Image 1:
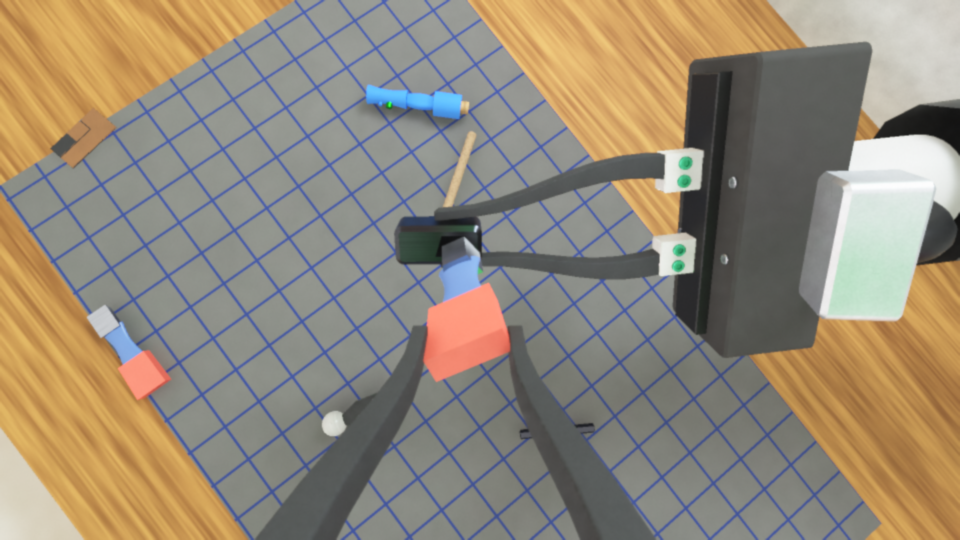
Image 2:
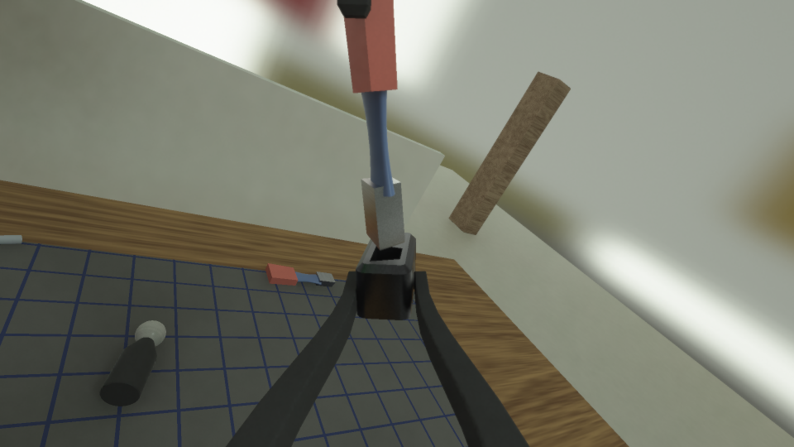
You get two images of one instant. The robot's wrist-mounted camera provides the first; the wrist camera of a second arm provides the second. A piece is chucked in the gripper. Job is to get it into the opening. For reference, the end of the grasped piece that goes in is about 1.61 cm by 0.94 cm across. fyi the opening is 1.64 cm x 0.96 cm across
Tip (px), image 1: (457, 250)
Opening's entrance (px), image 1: (453, 246)
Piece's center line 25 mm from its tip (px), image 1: (460, 276)
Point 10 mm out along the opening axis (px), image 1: (453, 254)
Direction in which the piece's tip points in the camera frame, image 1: [-0.08, -0.43, 0.90]
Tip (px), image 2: (386, 240)
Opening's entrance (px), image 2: (387, 253)
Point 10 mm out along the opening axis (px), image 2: (387, 224)
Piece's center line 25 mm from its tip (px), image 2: (380, 165)
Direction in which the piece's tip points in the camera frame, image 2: [0.07, 0.94, 0.32]
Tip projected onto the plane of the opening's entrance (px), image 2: (386, 254)
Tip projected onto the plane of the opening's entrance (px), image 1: (457, 246)
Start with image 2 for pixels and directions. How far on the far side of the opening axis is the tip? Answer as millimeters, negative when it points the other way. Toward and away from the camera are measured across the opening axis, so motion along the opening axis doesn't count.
-2
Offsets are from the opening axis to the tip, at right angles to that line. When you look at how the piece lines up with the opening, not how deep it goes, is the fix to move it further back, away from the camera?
Yes
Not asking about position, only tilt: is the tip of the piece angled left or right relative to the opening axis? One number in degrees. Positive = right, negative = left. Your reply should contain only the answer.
4
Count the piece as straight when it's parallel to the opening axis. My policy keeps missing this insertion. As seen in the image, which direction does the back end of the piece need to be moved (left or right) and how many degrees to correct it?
Right, 4 degrees
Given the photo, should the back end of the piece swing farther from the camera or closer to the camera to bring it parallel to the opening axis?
Farther
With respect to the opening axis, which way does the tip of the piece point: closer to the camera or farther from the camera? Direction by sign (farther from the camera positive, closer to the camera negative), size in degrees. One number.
2
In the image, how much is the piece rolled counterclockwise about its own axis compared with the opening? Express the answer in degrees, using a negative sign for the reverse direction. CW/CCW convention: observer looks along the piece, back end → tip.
24
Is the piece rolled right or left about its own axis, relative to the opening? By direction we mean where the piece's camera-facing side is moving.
Right
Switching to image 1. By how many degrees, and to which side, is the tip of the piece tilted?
3° to the left
